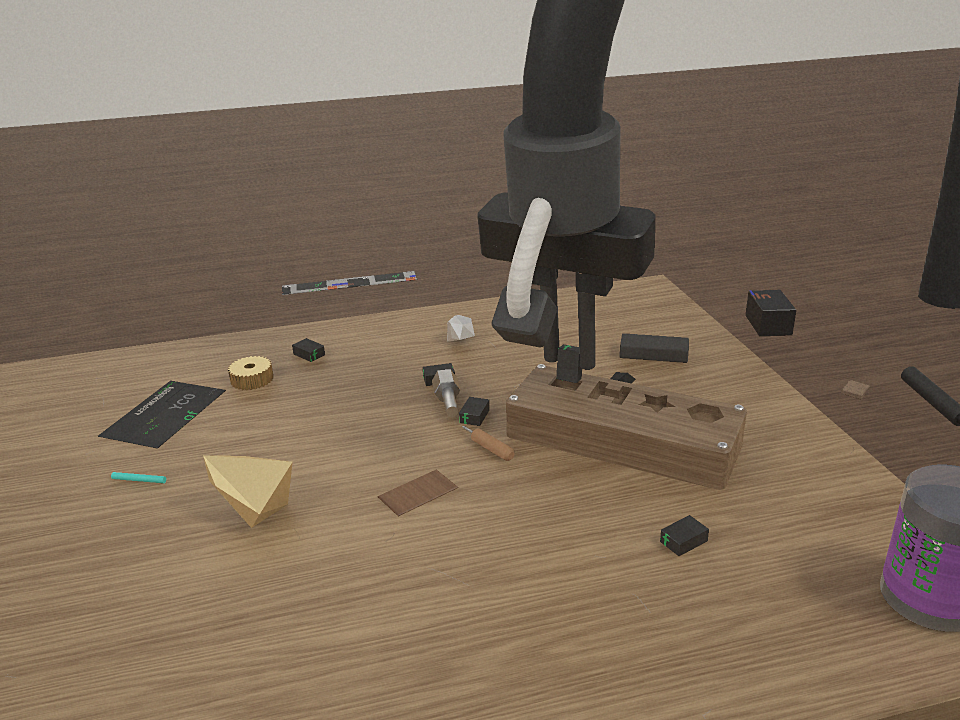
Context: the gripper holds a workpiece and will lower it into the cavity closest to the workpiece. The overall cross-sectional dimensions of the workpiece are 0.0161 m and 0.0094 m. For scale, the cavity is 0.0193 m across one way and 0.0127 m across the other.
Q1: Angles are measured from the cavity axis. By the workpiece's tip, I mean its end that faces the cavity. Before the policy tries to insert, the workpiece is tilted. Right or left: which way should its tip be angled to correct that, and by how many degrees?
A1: Right, 3 degrees
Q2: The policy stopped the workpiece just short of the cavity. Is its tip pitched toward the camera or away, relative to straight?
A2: Its tip is pitched toward the camera.
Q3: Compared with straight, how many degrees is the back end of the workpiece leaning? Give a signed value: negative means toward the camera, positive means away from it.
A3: +8°
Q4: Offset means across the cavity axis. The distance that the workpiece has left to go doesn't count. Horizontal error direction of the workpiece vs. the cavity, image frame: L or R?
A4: R
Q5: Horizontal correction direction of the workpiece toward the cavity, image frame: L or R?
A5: L
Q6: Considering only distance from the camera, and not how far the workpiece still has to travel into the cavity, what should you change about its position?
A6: Move it farther from the camera
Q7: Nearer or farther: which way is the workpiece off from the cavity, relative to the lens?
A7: Nearer
